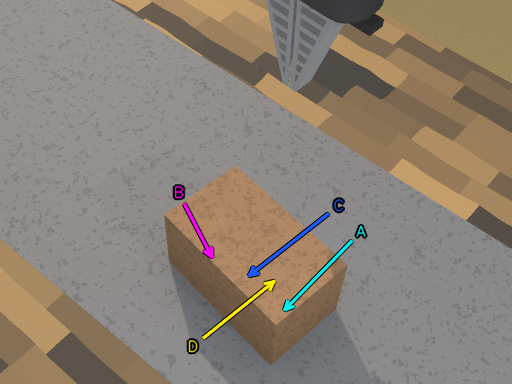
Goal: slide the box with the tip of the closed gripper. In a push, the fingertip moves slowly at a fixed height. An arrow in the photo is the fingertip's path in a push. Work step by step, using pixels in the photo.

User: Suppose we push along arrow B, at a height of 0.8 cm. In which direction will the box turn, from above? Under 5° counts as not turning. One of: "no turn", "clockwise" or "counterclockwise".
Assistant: Center of mass: [252, 263]
Path: [184, 204] to [211, 256]
Looking along the push, its line passes 1.8 cm right of the center of mass.
Pushing on the right turns it counterclockwise.
Answer: counterclockwise
